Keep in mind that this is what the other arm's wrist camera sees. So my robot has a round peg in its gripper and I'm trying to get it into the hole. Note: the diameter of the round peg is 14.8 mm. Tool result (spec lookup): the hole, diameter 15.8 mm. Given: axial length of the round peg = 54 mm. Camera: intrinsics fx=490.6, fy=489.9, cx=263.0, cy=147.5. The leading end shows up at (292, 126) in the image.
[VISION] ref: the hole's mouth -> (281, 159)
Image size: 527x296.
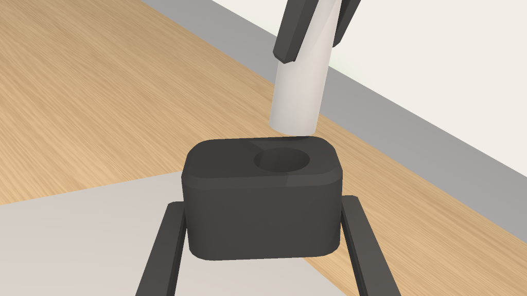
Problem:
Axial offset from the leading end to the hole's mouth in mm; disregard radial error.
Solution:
1.7 mm

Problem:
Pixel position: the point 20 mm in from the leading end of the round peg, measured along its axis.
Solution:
(303, 64)

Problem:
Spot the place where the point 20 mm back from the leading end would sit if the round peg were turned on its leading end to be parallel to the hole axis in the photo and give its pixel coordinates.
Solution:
(291, 64)

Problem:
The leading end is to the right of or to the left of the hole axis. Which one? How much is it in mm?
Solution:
3.2 mm right

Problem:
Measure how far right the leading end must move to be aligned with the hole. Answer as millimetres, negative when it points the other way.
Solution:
-3.2

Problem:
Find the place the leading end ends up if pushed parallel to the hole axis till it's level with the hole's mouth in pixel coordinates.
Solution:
(292, 131)

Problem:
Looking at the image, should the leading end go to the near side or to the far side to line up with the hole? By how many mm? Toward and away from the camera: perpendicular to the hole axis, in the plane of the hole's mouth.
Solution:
19.9 mm to the near side

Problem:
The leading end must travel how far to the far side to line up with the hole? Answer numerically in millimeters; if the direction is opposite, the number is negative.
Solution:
-19.9

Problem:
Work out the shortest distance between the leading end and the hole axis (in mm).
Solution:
20.1
